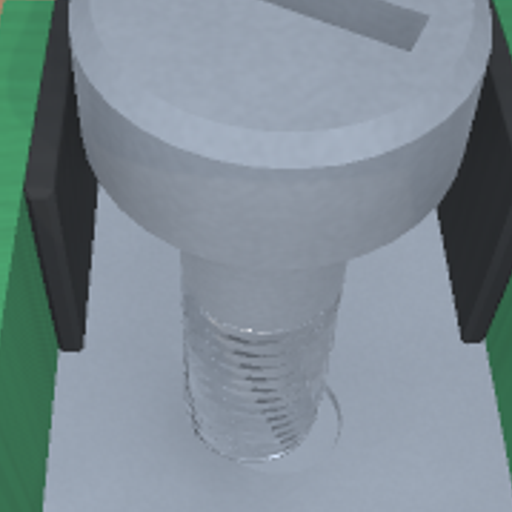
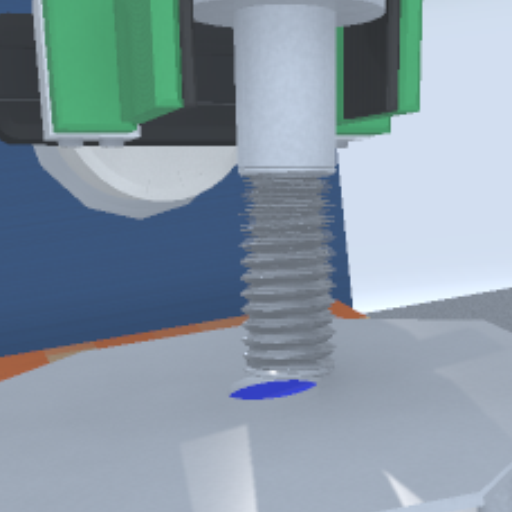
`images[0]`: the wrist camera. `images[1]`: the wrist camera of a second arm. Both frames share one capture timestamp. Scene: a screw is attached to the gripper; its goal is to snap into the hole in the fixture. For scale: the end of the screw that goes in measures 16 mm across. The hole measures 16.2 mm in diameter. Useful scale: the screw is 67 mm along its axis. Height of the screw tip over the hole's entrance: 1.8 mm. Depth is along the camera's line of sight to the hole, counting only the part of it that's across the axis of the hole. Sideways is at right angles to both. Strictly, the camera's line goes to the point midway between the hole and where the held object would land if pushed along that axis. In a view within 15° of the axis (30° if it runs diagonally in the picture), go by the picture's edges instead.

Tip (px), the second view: (289, 370)
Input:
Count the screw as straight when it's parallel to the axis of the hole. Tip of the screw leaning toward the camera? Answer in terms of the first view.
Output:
No
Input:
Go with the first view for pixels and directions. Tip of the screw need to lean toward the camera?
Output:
Yes
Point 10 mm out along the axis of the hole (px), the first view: (291, 377)
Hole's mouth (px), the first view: (275, 415)
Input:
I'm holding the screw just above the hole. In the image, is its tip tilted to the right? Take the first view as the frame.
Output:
Yes
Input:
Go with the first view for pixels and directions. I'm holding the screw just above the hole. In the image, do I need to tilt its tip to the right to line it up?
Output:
No
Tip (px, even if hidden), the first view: (251, 406)
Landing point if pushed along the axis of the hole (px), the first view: (249, 413)
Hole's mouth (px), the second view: (272, 384)
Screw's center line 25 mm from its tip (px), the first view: (260, 302)
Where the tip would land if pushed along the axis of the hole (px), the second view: (290, 381)
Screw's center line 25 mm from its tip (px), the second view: (287, 216)
